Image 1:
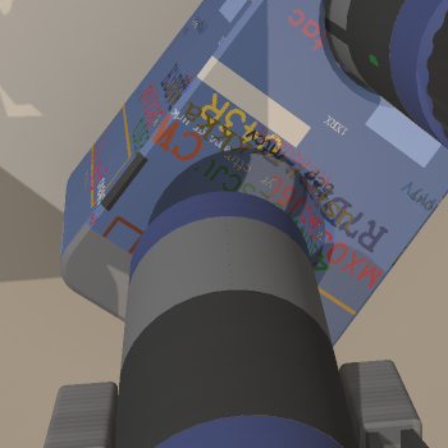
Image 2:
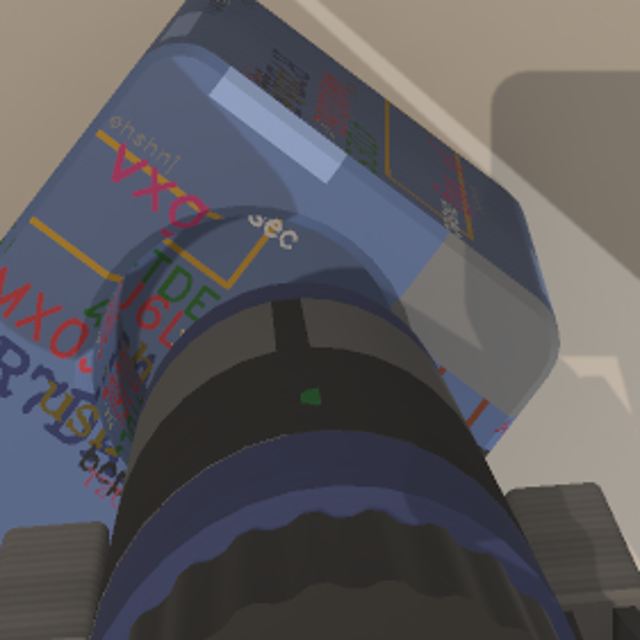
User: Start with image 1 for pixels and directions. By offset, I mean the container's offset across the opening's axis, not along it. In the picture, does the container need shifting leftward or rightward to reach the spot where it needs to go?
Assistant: It needs shifting rightward.
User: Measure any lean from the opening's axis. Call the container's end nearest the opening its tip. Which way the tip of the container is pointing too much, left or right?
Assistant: It points too much to the right.
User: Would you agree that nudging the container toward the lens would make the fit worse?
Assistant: Yes
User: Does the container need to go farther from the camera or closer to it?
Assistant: Farther from the camera, by 3.5 mm.
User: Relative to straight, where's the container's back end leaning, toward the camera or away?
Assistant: It's leaning away from the camera.
